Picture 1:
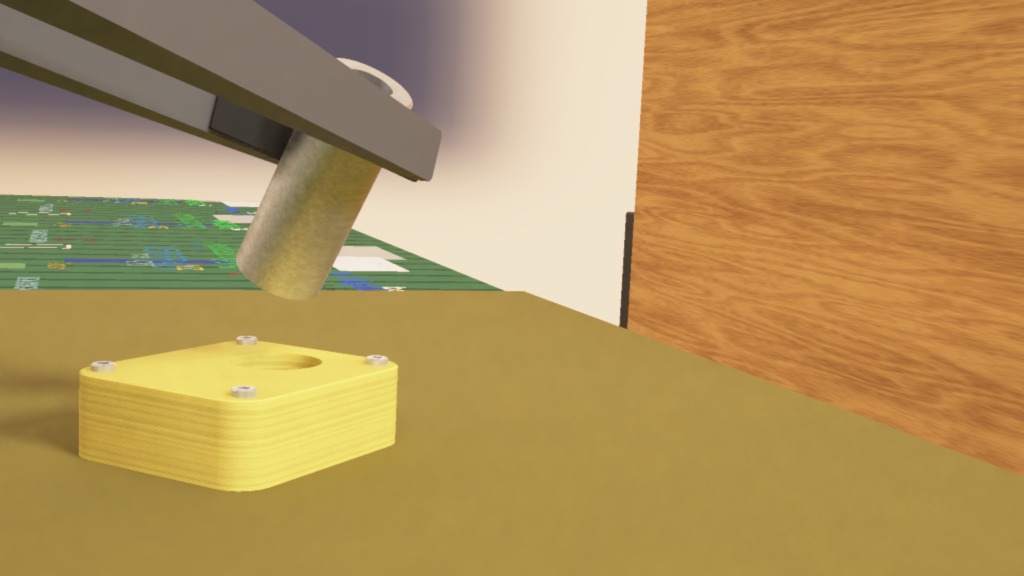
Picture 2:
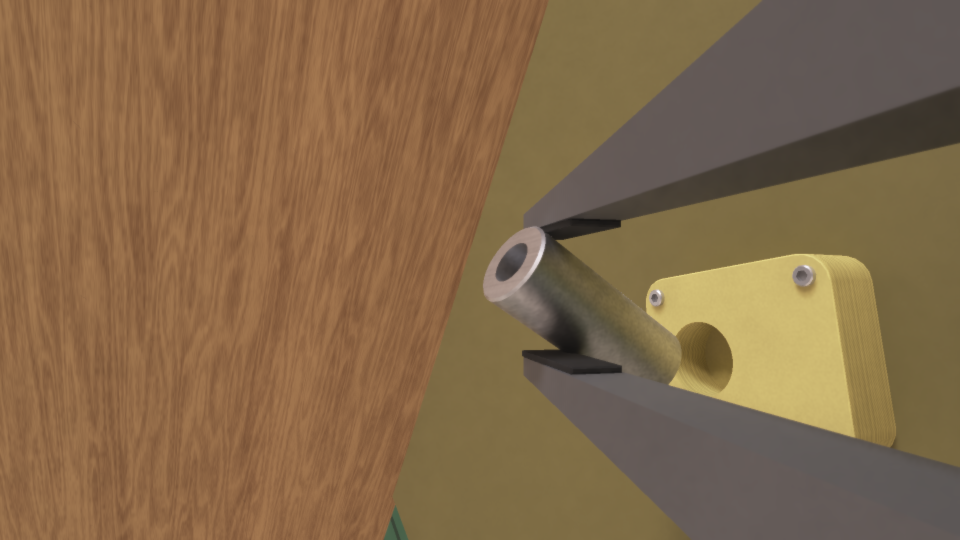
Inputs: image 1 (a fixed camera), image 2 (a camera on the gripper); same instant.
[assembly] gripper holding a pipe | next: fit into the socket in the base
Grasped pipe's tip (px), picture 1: [278, 272]
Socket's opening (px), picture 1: [276, 361]
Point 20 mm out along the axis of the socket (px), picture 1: [278, 272]
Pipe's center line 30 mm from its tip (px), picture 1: [332, 159]
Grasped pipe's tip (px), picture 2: [648, 363]
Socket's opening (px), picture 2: [700, 359]
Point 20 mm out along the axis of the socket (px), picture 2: [647, 363]
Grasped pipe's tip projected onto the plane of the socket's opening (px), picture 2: [699, 359]
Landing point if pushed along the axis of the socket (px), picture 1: [276, 361]
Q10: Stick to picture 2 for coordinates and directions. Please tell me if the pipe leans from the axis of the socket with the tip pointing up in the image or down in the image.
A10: Down
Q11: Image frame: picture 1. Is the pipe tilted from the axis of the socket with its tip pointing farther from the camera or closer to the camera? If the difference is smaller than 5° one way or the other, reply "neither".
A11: Farther
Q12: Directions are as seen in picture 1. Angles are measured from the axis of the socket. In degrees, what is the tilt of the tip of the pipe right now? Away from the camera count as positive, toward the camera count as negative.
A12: +23°
